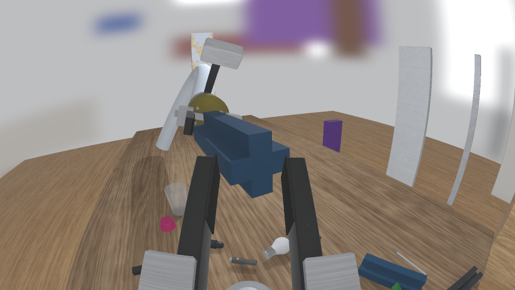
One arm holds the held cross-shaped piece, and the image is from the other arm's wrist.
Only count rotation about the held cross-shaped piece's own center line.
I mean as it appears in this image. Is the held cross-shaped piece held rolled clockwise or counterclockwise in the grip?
counterclockwise
